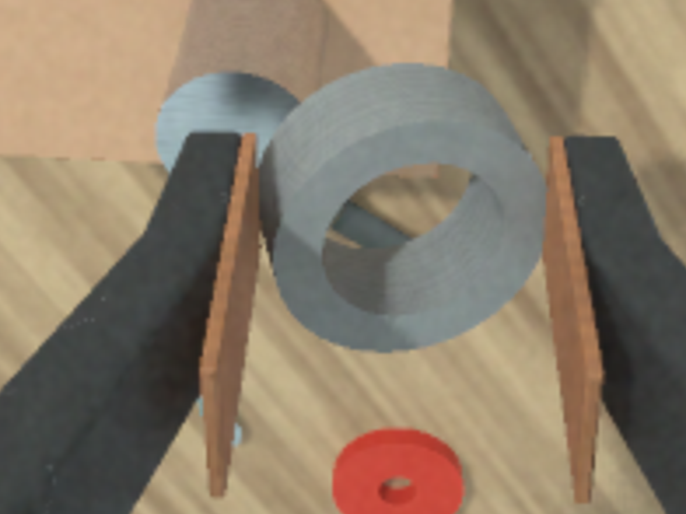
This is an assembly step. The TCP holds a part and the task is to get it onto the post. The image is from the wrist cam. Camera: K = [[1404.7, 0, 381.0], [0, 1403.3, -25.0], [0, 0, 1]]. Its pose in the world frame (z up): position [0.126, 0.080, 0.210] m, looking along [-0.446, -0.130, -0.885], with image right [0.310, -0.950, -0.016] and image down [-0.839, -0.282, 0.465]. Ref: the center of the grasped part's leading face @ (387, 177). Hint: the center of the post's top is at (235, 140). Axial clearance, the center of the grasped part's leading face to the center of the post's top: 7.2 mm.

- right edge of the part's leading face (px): (513, 170)
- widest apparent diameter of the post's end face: 161 px
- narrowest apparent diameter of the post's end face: 132 px
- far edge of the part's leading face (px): (373, 283)
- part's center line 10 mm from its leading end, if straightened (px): (386, 232)
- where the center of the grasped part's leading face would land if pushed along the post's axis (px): (388, 141)
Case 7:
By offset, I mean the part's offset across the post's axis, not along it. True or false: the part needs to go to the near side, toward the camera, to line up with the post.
False
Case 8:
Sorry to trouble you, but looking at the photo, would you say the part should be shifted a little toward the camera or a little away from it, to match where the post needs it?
away
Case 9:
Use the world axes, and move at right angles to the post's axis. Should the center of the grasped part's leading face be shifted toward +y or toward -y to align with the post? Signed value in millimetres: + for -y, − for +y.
-17.2
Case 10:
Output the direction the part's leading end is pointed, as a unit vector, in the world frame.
[-0.07, 0.25, -0.97]
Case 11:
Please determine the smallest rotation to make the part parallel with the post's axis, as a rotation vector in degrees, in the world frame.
[-14, -4, 0]
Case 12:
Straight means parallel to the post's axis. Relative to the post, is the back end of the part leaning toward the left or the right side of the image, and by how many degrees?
Toward the right side, 15 degrees
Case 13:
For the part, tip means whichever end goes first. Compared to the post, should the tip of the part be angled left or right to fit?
Right.
